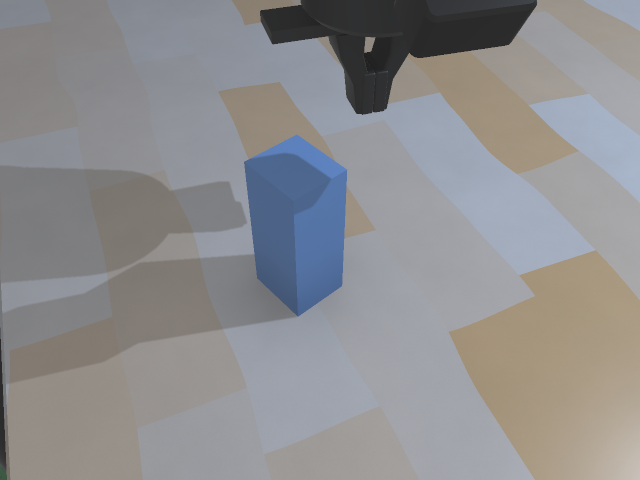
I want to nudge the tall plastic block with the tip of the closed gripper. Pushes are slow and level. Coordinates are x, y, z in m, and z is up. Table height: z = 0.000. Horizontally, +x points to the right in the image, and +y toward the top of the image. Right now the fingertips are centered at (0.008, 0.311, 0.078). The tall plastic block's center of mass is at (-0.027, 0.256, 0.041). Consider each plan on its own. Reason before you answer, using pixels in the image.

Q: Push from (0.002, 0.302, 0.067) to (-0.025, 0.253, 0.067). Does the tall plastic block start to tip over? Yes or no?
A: Center of mass: (297, 229)
Path: (354, 130) to (301, 193)
The push is 0.067 m up, and the edge of the base is 0.016 m past the center of mass.
Tipping takes table friction over about 0.2, and most tables have more.
Answer: Yes

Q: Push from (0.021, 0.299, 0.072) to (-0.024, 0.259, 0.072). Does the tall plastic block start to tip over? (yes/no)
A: Center of mass: (297, 229)
Path: (392, 125) to (303, 176)
The push is 0.072 m up, and the edge of the base is 0.016 m past the center of mass.
Tipping takes table friction over about 0.2, and most tables have more.
Answer: yes
